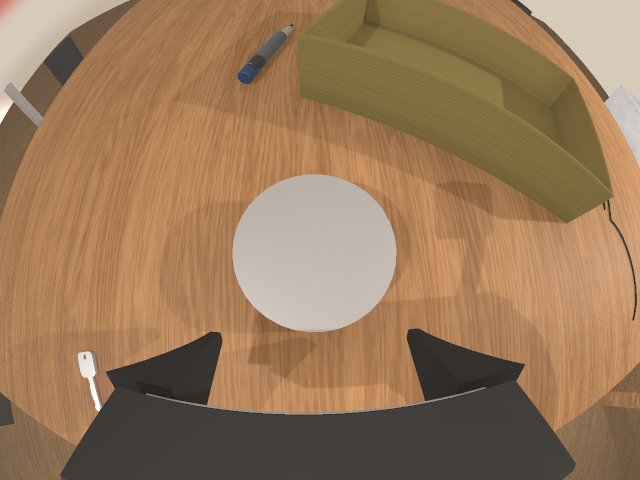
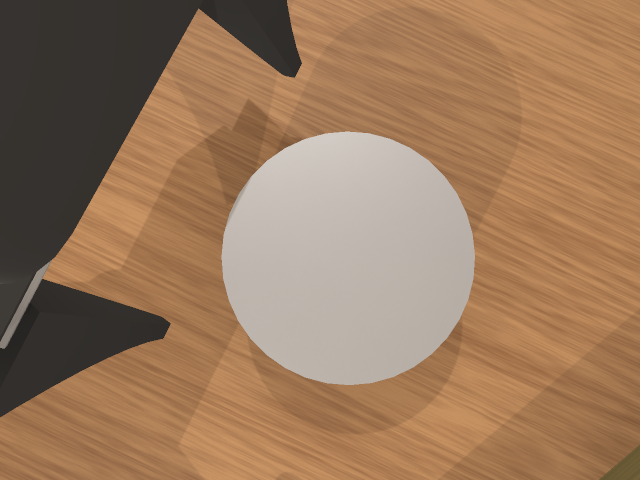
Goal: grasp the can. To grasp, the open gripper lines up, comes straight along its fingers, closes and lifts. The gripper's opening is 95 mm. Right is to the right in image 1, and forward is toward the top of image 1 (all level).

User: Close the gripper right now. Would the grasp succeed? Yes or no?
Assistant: No
